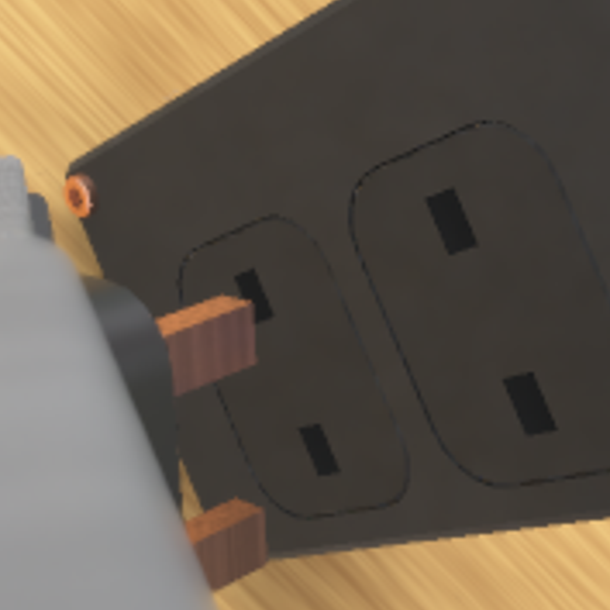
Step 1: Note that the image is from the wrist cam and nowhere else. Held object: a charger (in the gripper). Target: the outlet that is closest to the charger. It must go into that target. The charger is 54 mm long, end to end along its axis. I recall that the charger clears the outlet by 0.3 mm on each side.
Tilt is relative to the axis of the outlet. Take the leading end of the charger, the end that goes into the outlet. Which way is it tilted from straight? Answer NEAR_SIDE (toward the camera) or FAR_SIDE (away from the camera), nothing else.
FAR_SIDE
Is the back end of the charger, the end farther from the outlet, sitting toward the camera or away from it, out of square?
Toward the camera
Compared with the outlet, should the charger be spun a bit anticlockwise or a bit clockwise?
anticlockwise
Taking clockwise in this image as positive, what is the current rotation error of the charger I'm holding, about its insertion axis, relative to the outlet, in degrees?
+25.4°
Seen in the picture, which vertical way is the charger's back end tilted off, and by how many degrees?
Up, 1.8°
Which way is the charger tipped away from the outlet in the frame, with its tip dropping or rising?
dropping
